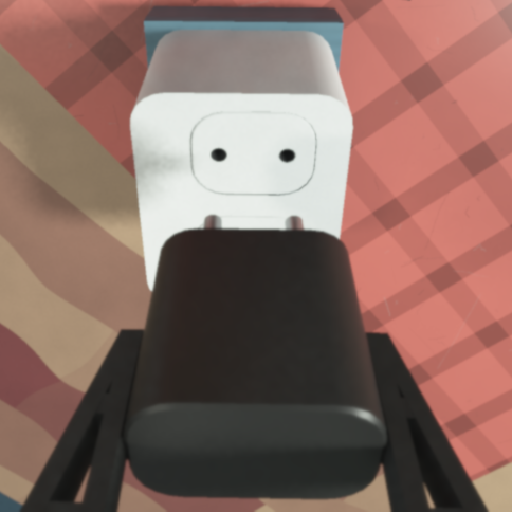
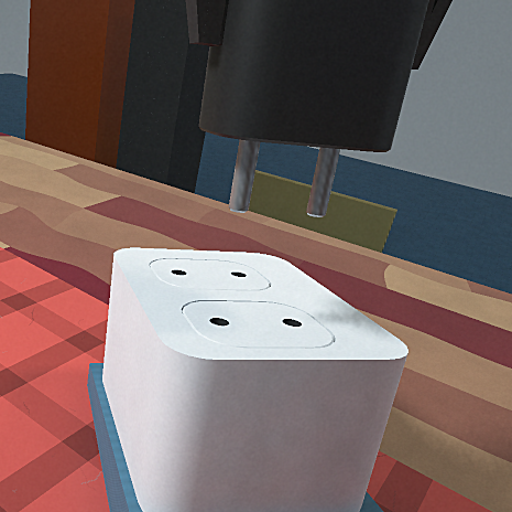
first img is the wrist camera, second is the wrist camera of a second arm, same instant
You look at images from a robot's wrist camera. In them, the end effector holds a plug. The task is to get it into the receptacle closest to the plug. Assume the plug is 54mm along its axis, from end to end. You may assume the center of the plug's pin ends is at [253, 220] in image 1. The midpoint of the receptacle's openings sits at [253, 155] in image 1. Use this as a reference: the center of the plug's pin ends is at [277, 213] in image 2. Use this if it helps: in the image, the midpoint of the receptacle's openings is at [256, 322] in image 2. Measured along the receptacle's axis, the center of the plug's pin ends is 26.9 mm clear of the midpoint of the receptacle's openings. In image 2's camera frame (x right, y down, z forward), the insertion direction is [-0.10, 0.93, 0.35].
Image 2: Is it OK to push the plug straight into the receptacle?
Yes. It's lined up and straight, so push it straight in.
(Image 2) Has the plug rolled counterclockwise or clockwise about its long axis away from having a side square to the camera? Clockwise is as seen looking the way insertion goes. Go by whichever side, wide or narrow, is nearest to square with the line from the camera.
Counterclockwise
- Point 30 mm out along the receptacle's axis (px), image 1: [253, 229]
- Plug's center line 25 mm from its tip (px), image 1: [253, 305]
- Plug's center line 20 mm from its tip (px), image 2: [295, 121]
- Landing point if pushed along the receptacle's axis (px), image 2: [256, 322]
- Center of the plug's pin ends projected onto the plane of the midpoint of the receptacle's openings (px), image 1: [253, 155]
